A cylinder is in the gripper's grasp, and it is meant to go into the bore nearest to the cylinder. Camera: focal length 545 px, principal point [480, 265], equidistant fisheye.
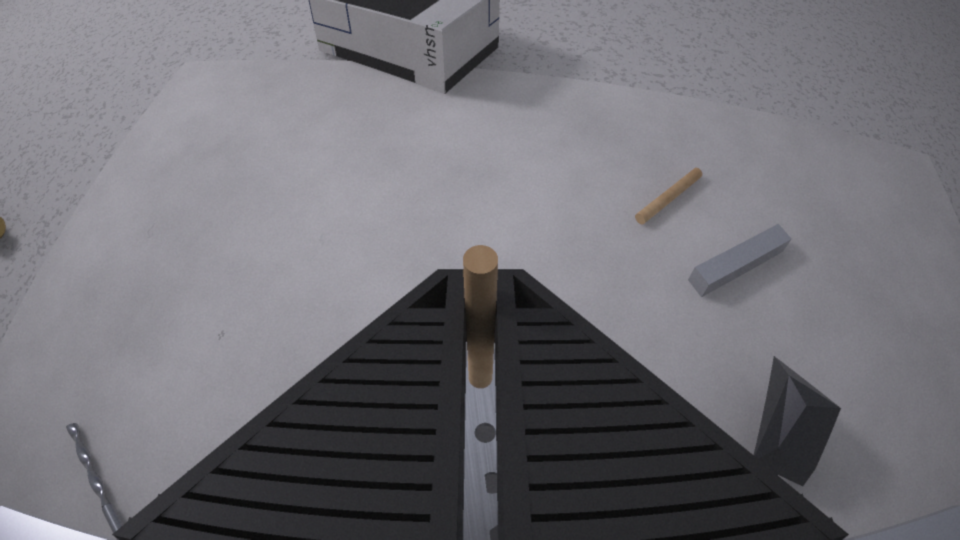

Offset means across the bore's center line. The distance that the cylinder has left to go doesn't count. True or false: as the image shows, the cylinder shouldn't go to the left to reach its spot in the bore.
True
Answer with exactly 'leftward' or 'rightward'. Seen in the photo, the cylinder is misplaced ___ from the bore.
leftward
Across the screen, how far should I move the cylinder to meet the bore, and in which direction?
1 mm to the right
